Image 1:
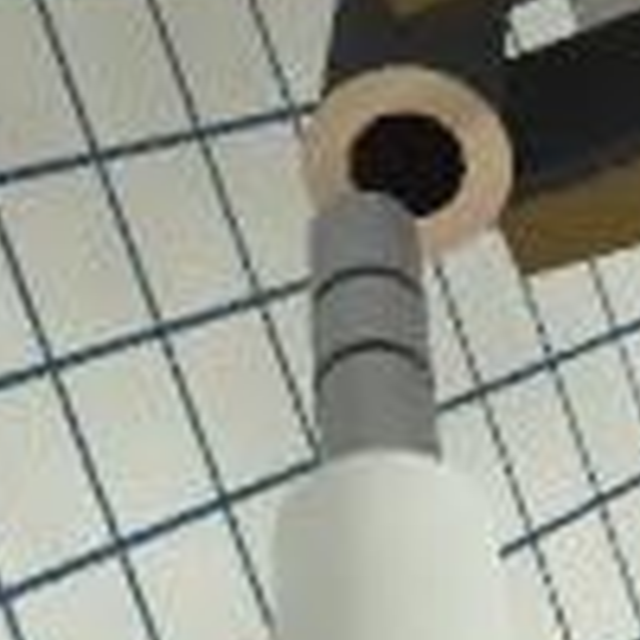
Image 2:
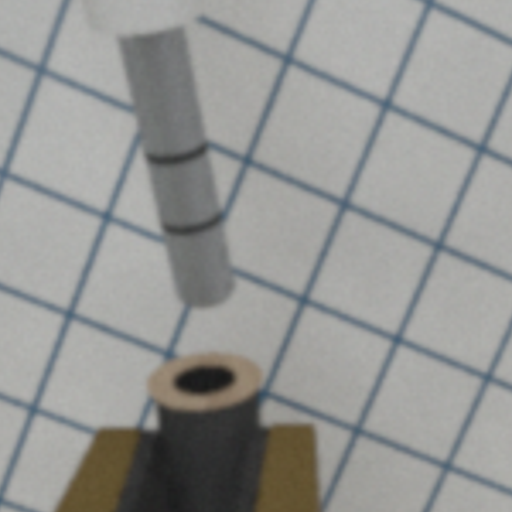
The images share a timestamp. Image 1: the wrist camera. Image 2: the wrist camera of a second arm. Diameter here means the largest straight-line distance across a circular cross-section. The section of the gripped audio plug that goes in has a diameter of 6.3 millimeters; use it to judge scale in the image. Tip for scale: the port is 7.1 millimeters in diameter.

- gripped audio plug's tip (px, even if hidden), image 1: (363,231)
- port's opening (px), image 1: (406,165)
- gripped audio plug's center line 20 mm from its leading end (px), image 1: (377,428)
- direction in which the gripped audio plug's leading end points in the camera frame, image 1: [-0.11, -0.64, 0.76]
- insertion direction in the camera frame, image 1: [-0.02, -0.60, 0.80]
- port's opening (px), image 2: (204,380)
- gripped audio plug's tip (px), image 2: (207,298)
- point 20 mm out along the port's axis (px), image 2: (184,205)
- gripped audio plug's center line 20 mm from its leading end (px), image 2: (169,117)
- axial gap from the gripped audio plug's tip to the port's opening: 8.9 mm
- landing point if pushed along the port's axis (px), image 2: (216,371)
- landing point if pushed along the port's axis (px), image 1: (371,161)

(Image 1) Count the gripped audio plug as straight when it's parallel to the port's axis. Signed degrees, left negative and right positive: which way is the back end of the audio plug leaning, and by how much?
+5°

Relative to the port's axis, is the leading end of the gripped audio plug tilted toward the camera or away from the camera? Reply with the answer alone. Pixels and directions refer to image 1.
toward

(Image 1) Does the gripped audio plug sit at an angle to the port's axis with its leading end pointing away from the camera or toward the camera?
toward
